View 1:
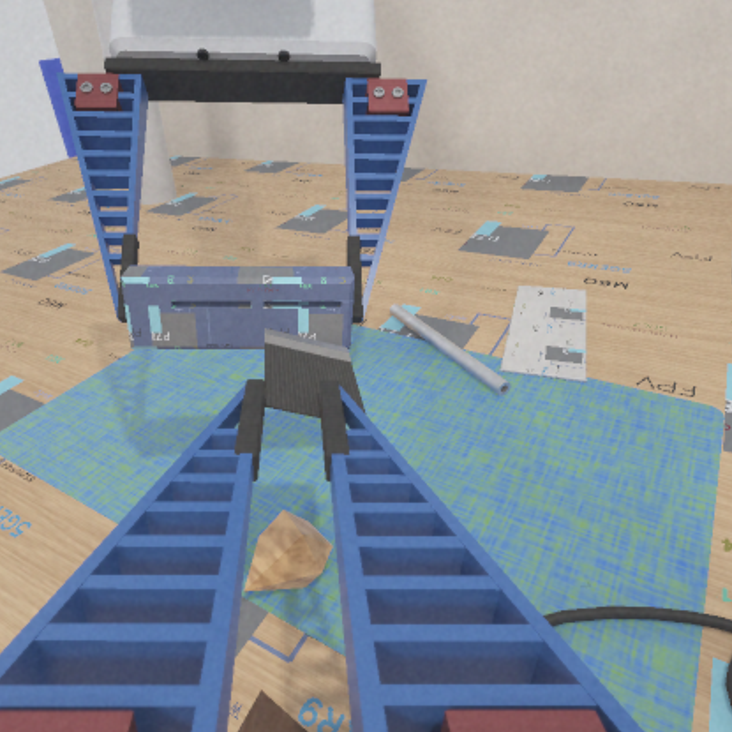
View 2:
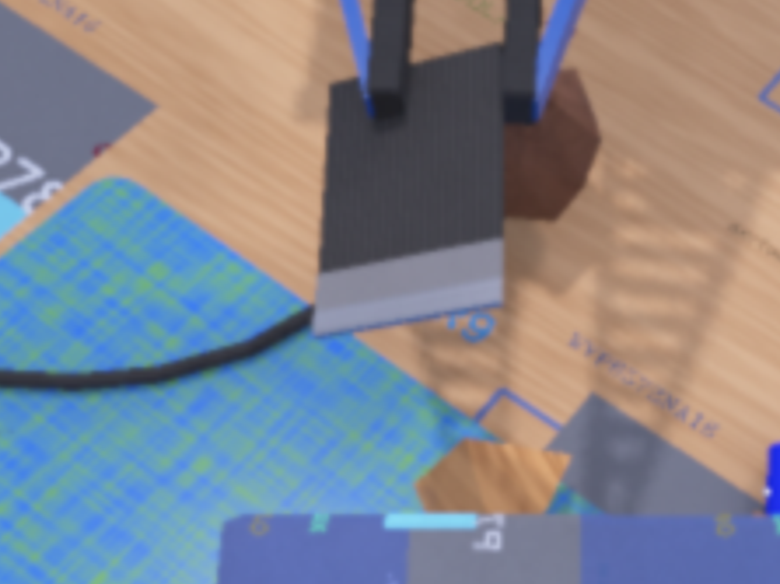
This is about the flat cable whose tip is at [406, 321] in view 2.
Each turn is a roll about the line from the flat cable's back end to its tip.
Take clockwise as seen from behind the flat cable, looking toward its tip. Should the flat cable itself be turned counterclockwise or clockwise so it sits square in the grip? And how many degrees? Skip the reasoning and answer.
counterclockwise, 15°

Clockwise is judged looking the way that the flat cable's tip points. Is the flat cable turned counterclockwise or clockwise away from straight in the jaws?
clockwise

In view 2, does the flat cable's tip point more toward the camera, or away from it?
toward
